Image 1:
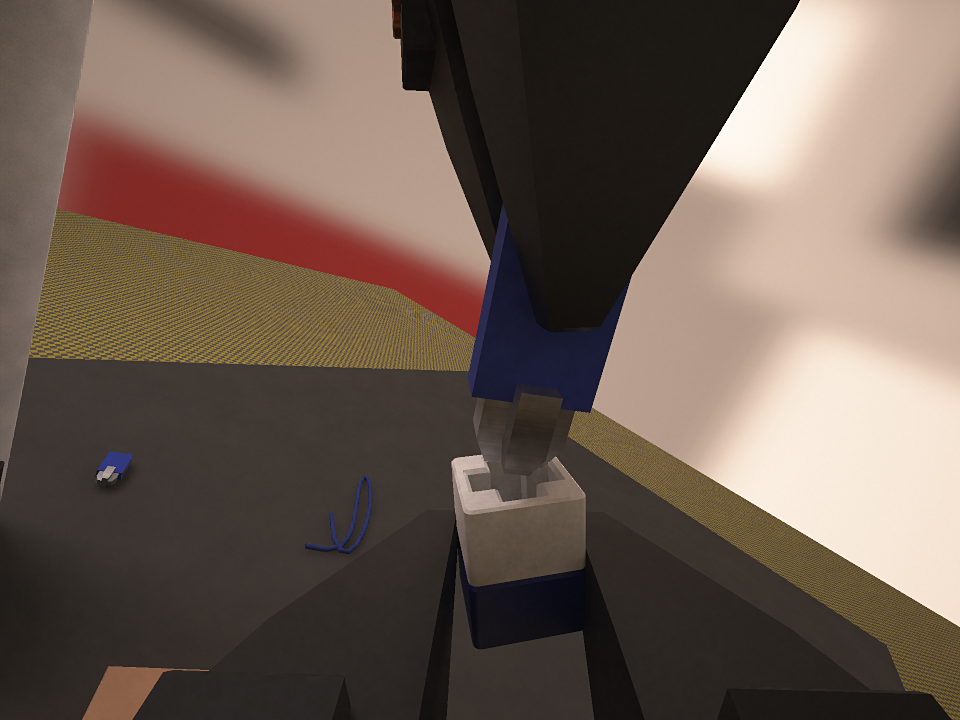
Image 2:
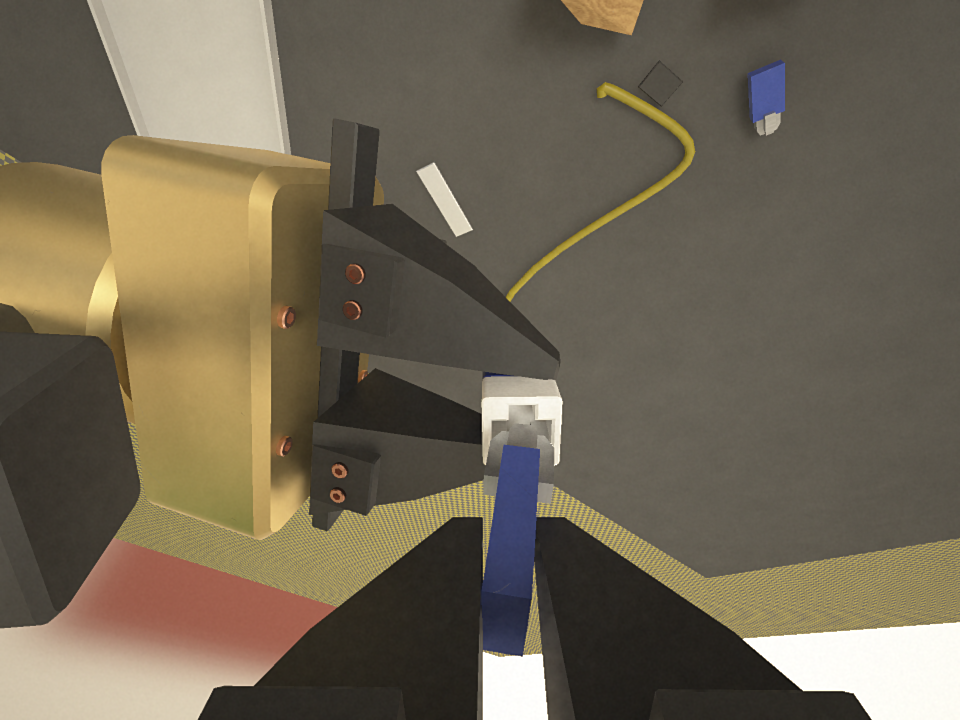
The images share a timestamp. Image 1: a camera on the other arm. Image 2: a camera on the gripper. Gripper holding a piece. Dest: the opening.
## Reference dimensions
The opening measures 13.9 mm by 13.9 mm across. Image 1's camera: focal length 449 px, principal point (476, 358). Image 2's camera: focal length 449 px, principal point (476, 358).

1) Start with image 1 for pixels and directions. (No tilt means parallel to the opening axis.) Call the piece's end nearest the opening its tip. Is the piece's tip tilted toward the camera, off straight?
No.
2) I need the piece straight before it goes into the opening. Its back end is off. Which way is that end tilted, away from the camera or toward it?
Toward the camera.
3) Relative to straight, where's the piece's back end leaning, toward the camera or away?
It's leaning toward the camera.
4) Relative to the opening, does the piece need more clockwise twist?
No.
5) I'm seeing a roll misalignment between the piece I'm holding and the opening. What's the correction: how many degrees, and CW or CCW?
3° CCW
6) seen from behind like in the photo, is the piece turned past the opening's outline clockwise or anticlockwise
clockwise
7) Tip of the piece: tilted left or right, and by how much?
Left by 14°
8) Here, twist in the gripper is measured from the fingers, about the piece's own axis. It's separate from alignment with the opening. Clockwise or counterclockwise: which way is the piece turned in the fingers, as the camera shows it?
clockwise
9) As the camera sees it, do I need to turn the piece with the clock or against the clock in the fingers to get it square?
against
